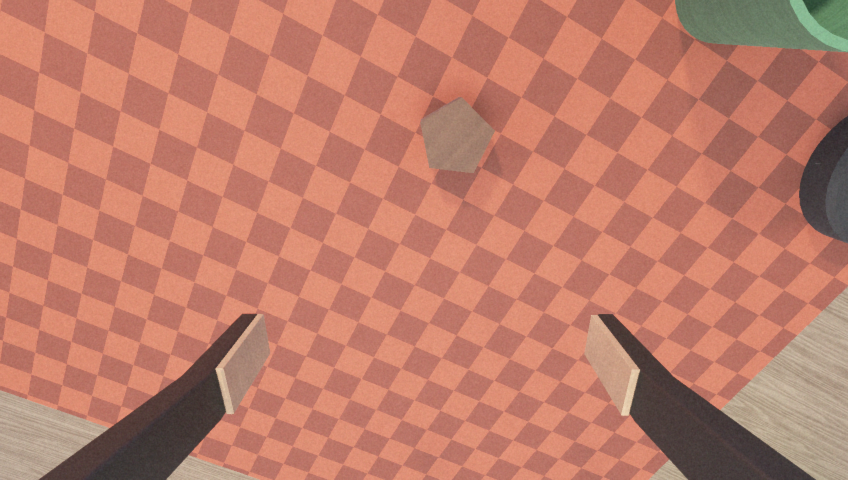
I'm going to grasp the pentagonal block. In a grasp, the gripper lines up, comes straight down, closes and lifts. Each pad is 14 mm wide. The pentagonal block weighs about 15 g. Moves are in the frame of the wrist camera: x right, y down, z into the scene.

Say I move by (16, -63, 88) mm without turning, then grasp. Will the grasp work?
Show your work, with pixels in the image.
Open fingertips: (364, 177) and (546, 177)
Their height above the table: 32 mm
Way in: clear.
Between the pads: nothing. They close 9 mm short of it.
Answer: No

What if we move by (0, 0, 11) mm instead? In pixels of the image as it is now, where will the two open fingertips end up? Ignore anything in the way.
(281, 325) and (573, 326)

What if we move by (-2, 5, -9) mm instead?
(249, 359) and (595, 360)

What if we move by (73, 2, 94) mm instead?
(469, 295) and (646, 295)

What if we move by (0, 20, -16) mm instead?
(242, 425) and (613, 426)

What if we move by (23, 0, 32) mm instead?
(359, 313) and (609, 313)

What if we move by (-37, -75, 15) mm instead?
(179, 107) and (461, 106)

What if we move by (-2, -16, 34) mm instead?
(298, 272) and (546, 272)
